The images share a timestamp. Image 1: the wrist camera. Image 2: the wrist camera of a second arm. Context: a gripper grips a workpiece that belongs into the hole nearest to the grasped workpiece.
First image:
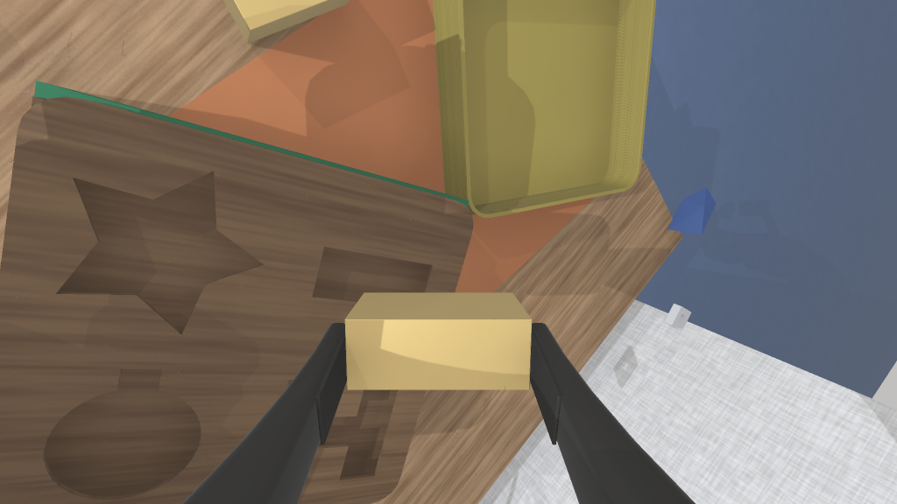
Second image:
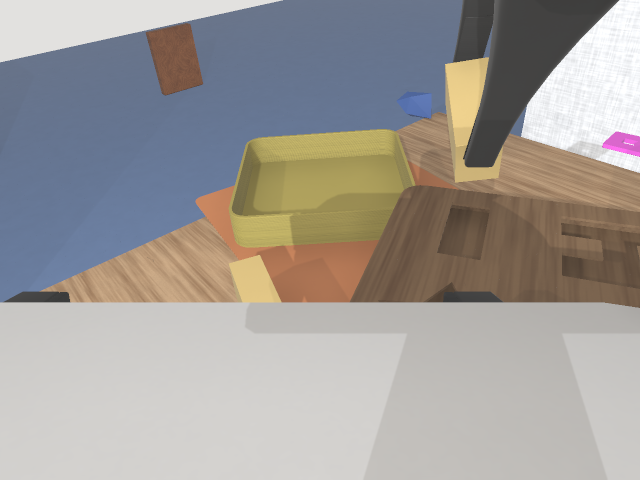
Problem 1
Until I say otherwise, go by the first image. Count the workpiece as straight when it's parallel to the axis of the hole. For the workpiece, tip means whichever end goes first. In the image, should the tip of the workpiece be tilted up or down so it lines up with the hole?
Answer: up

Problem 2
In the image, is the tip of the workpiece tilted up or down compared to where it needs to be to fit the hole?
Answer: down

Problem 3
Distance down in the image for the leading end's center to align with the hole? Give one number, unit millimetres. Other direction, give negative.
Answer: 2.4

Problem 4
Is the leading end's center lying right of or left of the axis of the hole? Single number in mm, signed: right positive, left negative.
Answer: 5.7

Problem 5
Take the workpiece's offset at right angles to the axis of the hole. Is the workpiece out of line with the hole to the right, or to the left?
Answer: right

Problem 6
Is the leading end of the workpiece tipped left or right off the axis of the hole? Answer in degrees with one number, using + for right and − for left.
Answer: 26

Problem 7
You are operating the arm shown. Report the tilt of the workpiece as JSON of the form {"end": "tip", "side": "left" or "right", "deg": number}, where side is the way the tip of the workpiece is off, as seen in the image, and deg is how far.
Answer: {"end": "tip", "side": "right", "deg": 26}

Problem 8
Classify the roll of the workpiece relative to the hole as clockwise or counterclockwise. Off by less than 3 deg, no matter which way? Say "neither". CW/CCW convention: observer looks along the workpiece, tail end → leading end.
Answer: counterclockwise
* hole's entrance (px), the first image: [376, 280]
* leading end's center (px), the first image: [438, 321]
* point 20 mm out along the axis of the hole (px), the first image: [389, 293]
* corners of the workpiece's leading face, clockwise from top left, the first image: [364, 292], [512, 292], [510, 349], [365, 349]
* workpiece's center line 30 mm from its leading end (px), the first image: [438, 351]
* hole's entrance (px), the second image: [465, 228]
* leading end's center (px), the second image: [470, 139]
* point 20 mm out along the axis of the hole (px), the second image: [468, 202]
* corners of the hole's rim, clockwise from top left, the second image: [452, 202], [490, 207], [480, 260], [436, 252]
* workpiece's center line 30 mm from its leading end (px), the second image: [472, 103]
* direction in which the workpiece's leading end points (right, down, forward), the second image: [0.24, 0.45, 0.86]
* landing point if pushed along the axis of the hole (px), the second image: [459, 223]
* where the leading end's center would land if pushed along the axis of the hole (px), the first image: [386, 274]

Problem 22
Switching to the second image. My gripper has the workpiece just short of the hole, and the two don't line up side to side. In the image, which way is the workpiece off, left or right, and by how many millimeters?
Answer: Left, 3.7 mm
